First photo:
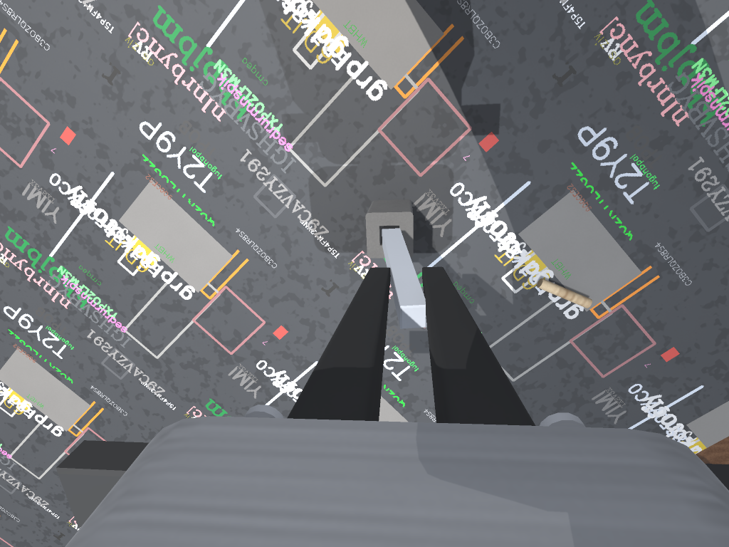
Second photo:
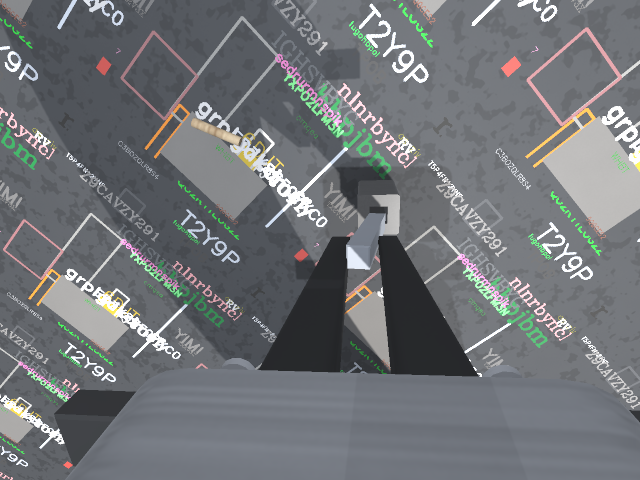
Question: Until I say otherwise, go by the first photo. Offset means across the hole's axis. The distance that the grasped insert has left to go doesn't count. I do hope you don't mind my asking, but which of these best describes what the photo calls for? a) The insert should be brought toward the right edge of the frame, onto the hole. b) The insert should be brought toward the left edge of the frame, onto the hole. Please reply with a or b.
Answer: b

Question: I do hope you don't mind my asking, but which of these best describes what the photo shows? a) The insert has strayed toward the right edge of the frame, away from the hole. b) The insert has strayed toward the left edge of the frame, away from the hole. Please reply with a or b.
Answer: a

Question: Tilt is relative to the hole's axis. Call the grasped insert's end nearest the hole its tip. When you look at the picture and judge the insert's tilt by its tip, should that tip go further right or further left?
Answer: The tip should go further right.

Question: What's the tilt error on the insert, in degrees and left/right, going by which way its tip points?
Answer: 8° left

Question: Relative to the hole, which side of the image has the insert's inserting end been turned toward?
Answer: Left

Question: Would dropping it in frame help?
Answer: Yes

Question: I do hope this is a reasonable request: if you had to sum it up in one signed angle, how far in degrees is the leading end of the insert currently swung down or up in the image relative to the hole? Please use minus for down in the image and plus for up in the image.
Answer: +7°

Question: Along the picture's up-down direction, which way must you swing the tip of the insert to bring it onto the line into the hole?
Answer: Downward

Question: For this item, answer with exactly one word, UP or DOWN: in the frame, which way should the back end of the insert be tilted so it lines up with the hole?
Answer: UP
